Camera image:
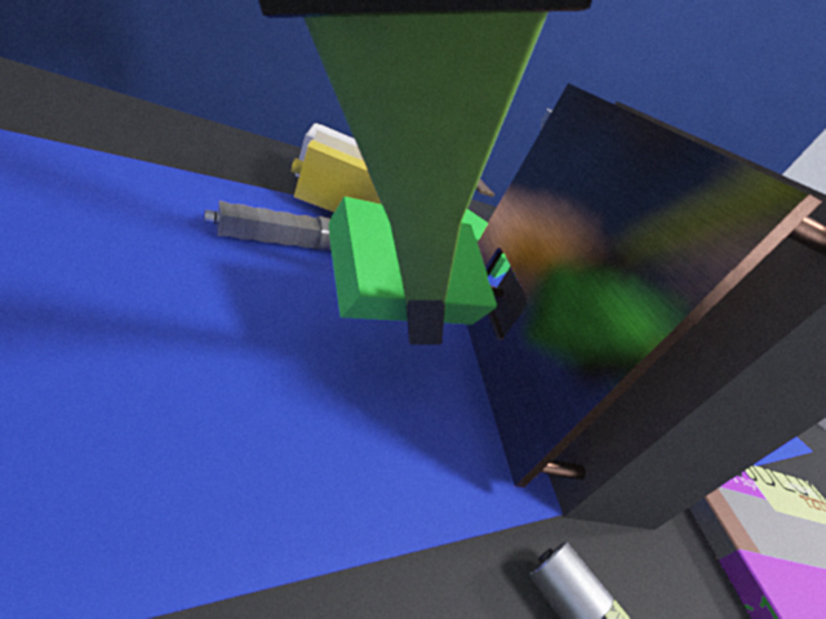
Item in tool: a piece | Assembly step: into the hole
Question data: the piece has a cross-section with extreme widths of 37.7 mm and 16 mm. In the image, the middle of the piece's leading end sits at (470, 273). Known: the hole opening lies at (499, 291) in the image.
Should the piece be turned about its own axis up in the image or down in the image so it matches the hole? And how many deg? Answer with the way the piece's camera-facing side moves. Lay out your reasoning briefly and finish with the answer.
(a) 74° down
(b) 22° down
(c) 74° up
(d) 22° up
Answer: Across its leading end, its midline runs from (459, 234) to (483, 316)
Matched to the hole, that would run from (450, 246) to (494, 304)
So it's rolled about 22° down in the image
=> d

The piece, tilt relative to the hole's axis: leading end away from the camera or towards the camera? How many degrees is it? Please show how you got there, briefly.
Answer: If it were straight, the piece would be seen about 66° from end-on
It's seen about 51° from end-on
Its rear end leans 66 - 51 = 15° towards the camera, so its leading end points away from the camera
=> Away, 15°

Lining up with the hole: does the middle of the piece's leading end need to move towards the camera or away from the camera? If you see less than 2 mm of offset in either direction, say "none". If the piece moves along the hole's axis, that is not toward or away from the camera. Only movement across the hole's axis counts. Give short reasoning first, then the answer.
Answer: Leading end at (470, 273), hole at (499, 291)
Gap along the axis ≈ 16.8 mm
Pushed straight in, it lands at (507, 285)
Its miss has a component of 5.6 px towards the camera
Scale that way ≈ 1.18 px/mm
Offset = 5.6 / 1.18 = 4.7 mm
=> Away

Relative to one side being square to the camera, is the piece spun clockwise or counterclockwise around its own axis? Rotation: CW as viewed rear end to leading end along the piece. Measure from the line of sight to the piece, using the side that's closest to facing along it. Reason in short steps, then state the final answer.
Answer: Across its leading end, its midline runs from (459, 234) to (483, 316)
Square to the camera, that would run from (477, 225) to (463, 320)
So it's rolled about 36° counterclockwise
=> Counterclockwise

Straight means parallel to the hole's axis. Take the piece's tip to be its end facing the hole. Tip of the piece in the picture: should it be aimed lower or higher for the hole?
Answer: lower

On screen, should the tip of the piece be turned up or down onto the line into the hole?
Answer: down
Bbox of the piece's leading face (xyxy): [448, 222, 497, 325]
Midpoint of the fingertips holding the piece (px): (425, 277)
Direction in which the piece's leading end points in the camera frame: [0.85, 0.06, 0.53]
